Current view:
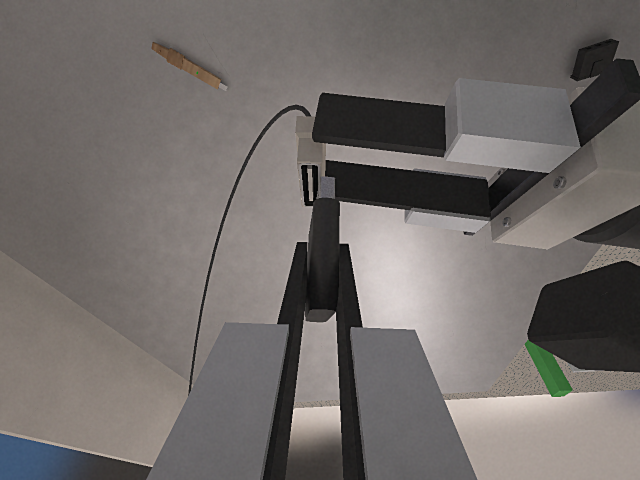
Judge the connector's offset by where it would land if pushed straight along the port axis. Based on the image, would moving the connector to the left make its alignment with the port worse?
No
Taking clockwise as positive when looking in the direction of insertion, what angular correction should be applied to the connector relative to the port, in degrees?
-5°
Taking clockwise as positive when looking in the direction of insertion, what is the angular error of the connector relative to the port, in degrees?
5°
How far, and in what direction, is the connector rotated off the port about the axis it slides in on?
5 degrees clockwise
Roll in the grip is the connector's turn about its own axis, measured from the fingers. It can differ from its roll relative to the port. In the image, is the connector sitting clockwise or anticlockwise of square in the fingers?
clockwise
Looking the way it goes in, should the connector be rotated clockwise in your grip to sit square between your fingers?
No
